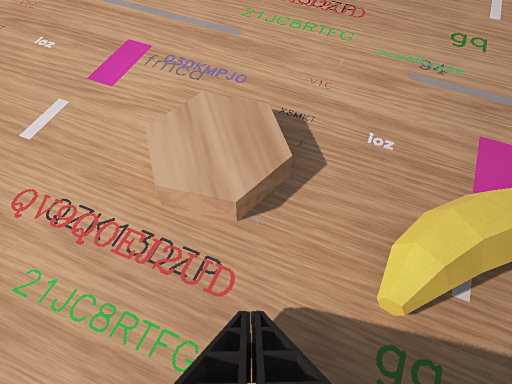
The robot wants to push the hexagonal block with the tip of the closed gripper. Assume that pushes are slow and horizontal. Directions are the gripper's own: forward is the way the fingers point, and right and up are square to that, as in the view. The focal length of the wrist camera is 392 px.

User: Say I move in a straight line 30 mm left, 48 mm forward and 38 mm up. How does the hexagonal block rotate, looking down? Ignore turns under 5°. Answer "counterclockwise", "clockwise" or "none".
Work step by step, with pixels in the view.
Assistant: The push goes from [251, 329] to [180, 184].
In the view, it goes mostly up.
The center of mass is at [217, 152].
The push's line passes left of the center of mass.
Pushing up, left of the center of mass, turns it clockwise.
Answer: clockwise

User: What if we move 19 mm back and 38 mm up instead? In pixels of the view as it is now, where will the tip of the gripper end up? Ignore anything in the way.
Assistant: [250, 250]
